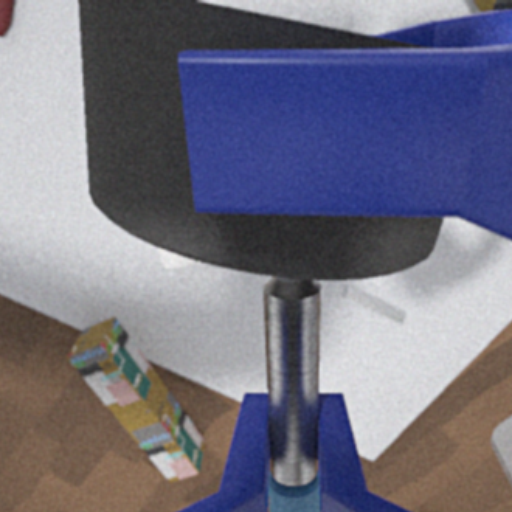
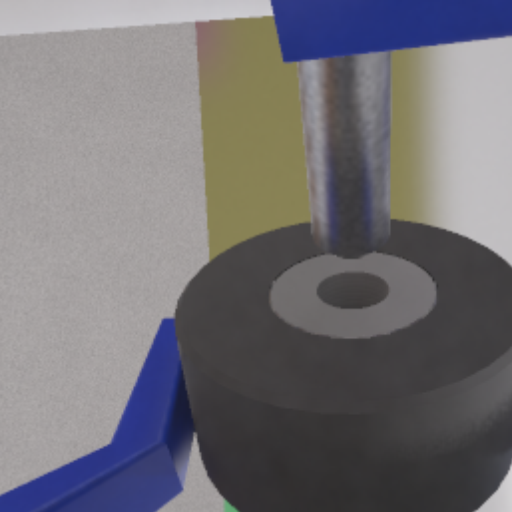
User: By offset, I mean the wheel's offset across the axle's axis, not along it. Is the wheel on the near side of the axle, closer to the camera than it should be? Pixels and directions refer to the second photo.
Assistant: No
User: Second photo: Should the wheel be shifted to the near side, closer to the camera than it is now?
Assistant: Yes
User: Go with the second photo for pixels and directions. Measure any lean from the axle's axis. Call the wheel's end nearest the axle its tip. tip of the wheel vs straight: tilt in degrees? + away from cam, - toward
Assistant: +10°
